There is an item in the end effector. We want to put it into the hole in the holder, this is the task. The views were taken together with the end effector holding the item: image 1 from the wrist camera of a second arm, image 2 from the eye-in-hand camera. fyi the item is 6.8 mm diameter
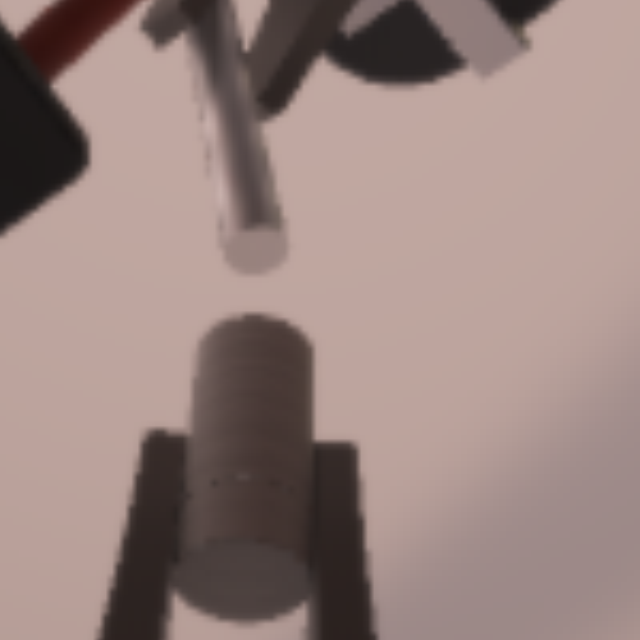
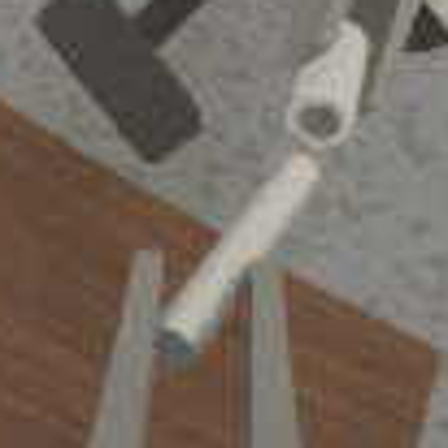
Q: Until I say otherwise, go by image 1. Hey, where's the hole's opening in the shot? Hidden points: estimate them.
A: (255, 356)

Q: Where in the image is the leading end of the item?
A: (256, 252)

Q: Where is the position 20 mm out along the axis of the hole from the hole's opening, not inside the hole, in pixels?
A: (263, 229)

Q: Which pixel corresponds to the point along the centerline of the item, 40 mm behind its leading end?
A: (211, 29)

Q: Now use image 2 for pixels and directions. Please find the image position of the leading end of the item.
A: (298, 173)

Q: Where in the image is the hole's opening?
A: (319, 122)

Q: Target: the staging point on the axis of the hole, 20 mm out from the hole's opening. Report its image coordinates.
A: (300, 192)

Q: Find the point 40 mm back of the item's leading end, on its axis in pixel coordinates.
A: (186, 326)

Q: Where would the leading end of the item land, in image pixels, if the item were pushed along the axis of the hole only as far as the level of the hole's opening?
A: (312, 122)

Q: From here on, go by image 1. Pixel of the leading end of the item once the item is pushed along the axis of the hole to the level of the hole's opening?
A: (250, 348)

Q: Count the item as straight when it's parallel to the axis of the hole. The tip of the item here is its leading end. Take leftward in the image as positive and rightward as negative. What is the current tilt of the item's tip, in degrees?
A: -11°

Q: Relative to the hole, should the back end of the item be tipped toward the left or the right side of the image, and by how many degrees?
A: Toward the right side, 11 degrees

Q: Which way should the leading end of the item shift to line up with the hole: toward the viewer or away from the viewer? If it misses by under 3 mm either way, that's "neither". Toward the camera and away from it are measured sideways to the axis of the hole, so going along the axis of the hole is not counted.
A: neither

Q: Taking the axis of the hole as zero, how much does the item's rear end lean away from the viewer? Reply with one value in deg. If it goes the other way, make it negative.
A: -6

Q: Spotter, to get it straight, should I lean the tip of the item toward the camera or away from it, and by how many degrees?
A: Toward the camera, 6°
